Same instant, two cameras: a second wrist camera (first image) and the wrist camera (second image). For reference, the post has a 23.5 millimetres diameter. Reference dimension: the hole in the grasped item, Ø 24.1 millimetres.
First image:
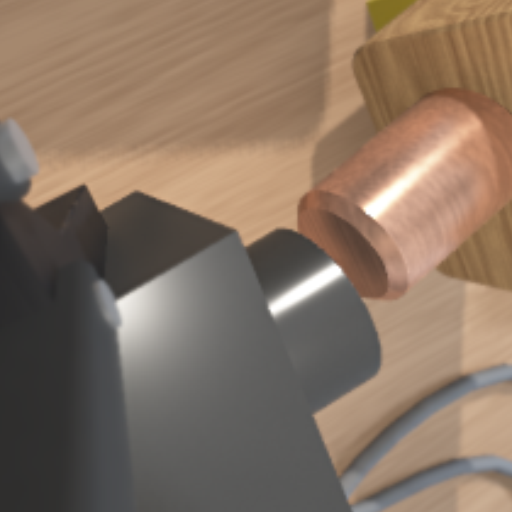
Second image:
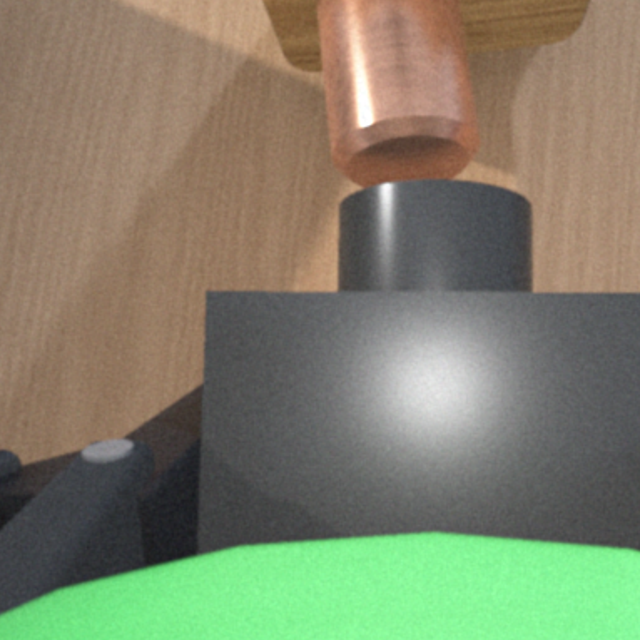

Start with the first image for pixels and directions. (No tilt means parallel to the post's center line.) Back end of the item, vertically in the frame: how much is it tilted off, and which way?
9.0°, up
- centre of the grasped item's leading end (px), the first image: (319, 303)
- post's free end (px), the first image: (340, 254)
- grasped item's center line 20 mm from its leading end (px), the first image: (218, 364)
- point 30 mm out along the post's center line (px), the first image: (207, 367)
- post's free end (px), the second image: (407, 166)
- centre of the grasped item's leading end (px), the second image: (435, 209)
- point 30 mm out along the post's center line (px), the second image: (430, 353)
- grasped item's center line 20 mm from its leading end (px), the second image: (434, 341)
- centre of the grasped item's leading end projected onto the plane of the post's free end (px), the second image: (428, 158)
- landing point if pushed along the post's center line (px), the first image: (356, 271)

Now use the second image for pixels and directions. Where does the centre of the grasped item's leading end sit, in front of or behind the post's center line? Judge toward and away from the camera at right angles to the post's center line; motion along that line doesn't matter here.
in front
